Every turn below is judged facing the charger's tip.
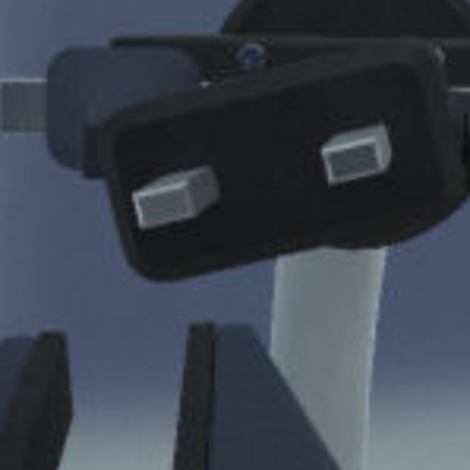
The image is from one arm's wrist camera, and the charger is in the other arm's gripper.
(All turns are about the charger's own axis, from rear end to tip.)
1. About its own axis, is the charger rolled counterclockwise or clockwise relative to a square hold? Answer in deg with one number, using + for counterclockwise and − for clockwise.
15

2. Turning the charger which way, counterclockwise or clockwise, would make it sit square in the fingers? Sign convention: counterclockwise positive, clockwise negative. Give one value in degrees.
-15
